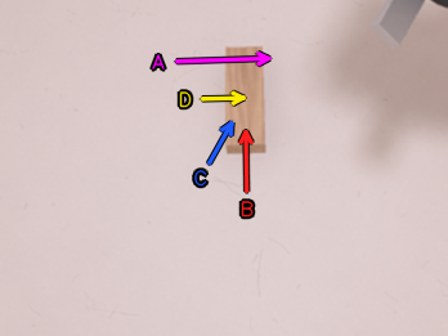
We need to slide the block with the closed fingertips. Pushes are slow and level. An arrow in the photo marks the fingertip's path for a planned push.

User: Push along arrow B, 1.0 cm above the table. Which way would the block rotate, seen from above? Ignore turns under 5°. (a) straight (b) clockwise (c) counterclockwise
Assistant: a
